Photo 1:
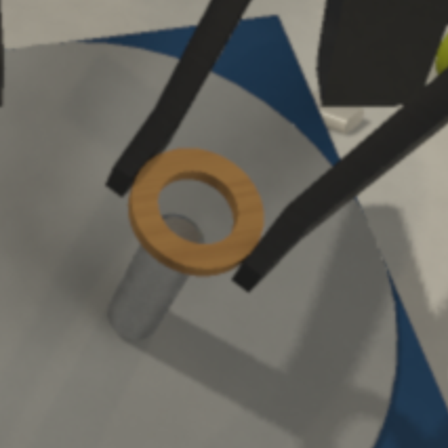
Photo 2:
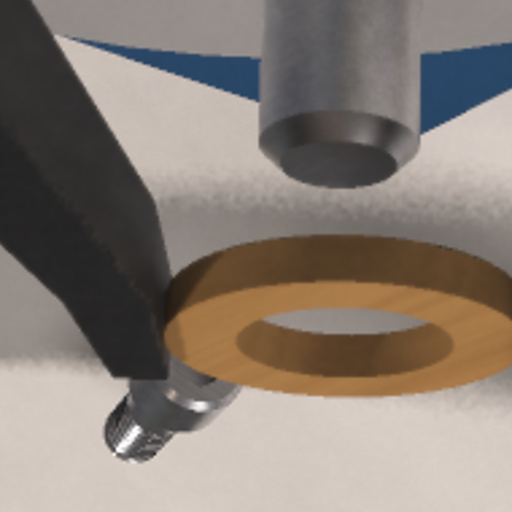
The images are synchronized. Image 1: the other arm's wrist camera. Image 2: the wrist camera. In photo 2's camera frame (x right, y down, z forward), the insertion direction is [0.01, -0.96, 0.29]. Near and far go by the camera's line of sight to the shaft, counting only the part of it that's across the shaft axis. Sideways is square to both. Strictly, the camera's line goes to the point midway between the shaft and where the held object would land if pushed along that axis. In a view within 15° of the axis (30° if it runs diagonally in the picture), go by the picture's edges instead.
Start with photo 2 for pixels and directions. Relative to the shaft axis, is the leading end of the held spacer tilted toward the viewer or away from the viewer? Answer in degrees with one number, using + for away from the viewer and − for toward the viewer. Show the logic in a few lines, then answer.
Leading end at (345, 299)
10 mm back along its center line: (343, 407)
If it were straight, that would be at (343, 407)
The difference has a component of 0.0 px toward the viewer
At about 3.29 px/mm, that's 0.0 / 3.29 = 0.0 mm
Its tail end leans asin(0.0 / 10) = 0° that way
=> 0

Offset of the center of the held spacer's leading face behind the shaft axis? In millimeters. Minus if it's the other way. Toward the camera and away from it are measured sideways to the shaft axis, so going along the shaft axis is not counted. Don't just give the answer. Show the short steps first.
Photo 2: leading end at (345, 299), shaft at (338, 165)
Photo 1: leading end at (193, 215), shaft at (177, 236)
Let g be the gap along the axis, d the offset away from photo 2's camera, and s the offset to the right in photo 2
s ≈ 0.9 mm
In photo 2 it looks 11.8 mm out along the axis: 0.92 g + 0.4 d = 11.8
In photo 1 it looks 6.1 mm out along the axis: 0.53 g - 0.84 d - 0.13 s = 6.1
Solving: g = 12.6 mm, d = 0.5 mm
=> 0.5

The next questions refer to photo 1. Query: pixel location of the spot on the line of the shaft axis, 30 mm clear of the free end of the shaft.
(212, 175)

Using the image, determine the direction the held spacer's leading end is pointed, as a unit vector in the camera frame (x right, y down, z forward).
[-0.21, 0.52, 0.83]

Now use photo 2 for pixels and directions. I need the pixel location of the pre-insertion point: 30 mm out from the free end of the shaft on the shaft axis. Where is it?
(332, 486)

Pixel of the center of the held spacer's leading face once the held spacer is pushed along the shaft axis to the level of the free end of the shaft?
(348, 167)

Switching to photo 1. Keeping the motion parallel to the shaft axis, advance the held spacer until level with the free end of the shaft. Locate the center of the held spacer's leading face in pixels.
(179, 240)

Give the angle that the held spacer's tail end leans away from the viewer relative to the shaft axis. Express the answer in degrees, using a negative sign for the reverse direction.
0
